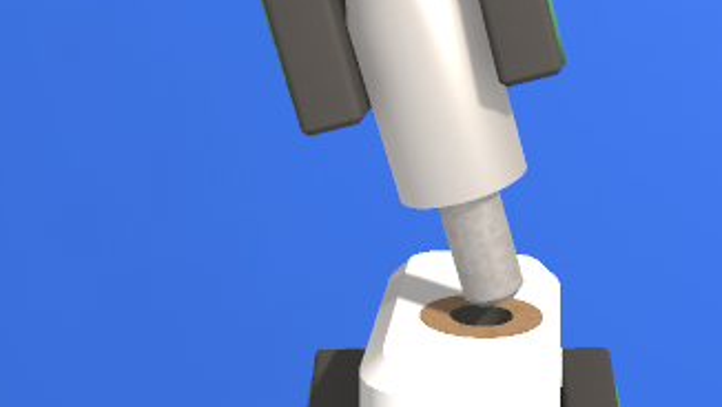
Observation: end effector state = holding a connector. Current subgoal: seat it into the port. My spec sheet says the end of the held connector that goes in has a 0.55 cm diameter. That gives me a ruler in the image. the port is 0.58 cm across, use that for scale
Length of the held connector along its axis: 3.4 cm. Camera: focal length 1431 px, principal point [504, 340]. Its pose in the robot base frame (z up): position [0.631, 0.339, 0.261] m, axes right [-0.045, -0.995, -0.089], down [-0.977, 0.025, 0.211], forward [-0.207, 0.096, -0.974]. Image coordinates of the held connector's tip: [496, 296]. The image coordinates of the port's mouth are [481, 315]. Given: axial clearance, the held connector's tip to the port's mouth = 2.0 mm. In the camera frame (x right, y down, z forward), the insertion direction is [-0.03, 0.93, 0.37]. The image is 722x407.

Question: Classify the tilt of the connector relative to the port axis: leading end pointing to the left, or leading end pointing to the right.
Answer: Right

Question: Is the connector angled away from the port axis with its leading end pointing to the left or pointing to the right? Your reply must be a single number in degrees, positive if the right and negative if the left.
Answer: 16

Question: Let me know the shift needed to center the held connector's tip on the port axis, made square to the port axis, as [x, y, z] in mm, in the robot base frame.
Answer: [0.2, 1.3, -0.3]

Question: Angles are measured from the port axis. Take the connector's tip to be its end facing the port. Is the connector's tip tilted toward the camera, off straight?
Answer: No.

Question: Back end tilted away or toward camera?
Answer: toward

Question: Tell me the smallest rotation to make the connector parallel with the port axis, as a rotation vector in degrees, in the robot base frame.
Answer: [3, 4, -16]

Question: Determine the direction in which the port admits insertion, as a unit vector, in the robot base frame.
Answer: [-0.98, 0.09, -0.16]
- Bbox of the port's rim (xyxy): [449, 304, 513, 327]
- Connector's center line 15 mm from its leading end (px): [451, 139]
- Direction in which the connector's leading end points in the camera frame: [0.25, 0.88, 0.39]
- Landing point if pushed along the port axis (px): [495, 317]
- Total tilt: 17 degrees
